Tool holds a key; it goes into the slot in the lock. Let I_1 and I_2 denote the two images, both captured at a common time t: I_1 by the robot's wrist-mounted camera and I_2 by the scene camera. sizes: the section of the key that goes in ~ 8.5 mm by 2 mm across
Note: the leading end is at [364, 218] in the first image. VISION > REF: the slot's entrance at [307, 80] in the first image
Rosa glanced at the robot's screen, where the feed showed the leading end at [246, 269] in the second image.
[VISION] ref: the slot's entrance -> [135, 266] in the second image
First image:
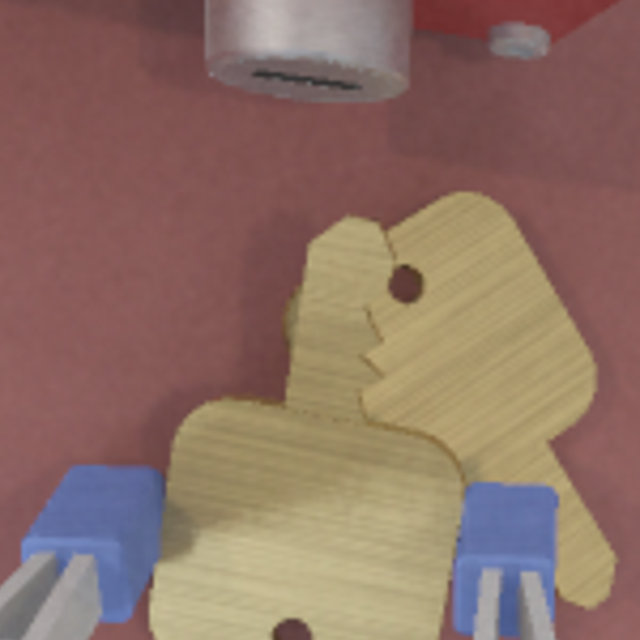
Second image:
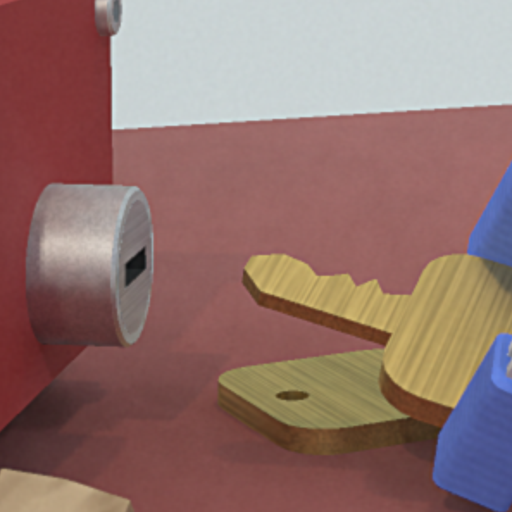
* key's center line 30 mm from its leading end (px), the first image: [311, 534]
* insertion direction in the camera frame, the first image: [0.04, -1.00, -0.06]
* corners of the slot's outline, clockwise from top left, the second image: [124, 263], [145, 245], [145, 269], [124, 288]
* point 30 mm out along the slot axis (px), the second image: [409, 275]
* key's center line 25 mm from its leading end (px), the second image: [460, 337]
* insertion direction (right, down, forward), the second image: [-0.99, -0.02, 0.10]
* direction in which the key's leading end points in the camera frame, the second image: [-0.95, -0.28, 0.14]
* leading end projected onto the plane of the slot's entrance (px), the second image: [148, 265]
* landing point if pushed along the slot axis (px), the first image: [368, 92]

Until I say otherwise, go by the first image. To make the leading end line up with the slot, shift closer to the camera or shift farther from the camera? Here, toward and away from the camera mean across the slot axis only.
closer

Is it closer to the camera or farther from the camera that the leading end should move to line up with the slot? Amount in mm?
closer, 2.4 mm

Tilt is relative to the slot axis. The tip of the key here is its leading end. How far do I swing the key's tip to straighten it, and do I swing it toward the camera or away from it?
14°, away from the camera

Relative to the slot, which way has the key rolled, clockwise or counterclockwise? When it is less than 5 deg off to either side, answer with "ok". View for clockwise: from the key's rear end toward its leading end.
counterclockwise

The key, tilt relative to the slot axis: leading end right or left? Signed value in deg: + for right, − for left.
7

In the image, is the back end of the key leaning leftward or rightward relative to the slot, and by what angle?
Leftward, 7°
